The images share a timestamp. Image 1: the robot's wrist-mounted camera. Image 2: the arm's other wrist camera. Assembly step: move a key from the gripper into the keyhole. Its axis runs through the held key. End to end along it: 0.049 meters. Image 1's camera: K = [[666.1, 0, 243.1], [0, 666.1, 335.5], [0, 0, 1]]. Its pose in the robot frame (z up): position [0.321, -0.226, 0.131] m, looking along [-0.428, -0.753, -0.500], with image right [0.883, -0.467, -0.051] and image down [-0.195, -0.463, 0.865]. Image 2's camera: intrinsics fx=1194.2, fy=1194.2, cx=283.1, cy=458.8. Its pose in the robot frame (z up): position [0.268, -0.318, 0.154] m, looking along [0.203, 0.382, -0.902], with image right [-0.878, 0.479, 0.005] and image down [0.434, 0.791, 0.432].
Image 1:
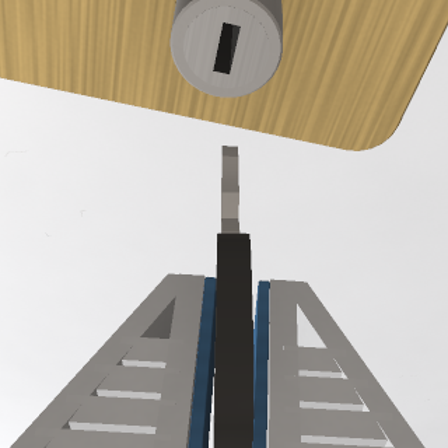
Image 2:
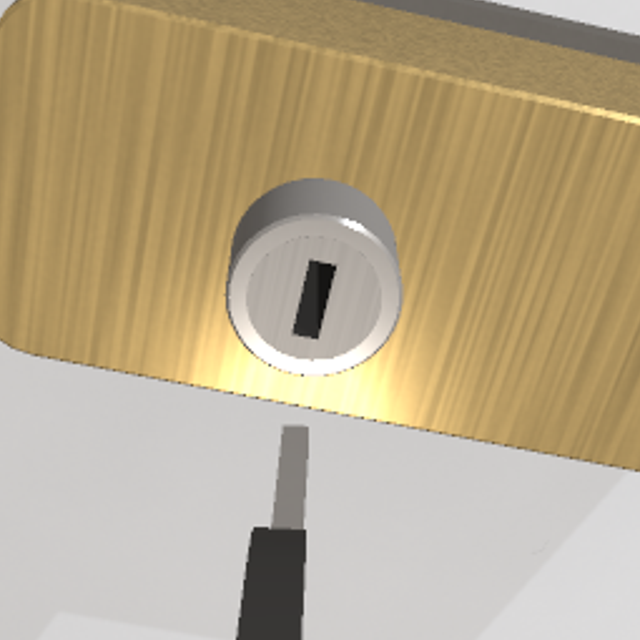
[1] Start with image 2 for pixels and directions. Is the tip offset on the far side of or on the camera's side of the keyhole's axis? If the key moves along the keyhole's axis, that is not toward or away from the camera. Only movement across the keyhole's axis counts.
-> far side
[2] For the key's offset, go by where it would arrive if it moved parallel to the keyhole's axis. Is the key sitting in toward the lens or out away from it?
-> out
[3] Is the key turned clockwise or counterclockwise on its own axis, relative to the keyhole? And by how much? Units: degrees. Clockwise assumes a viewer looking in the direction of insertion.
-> counterclockwise, 10.2 deg
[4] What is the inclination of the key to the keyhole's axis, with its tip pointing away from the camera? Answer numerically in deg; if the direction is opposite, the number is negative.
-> -0.5
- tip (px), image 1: (229,153)
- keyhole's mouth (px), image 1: (226,49)
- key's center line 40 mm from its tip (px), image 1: (230,414)
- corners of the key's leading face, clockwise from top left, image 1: (222,145), (237,146), (237,160), (221,159)
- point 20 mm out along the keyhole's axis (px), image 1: (220,126)
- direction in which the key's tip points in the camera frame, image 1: [-0.01, -0.80, 0.60]
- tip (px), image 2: (296,446)
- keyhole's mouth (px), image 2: (313,300)
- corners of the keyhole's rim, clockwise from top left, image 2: (309,259), (336,265), (318,339), (291,334)
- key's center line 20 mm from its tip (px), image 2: (281,604)
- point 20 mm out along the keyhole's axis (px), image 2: (314,398)
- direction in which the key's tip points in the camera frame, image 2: [0.06, -0.54, 0.84]
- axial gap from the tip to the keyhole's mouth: 26.6 mm
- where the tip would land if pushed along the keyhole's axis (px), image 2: (298,306)
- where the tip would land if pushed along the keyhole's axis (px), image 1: (236,45)
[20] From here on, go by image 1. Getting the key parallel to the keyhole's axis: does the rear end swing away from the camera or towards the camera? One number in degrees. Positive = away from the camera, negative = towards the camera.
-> +0.6
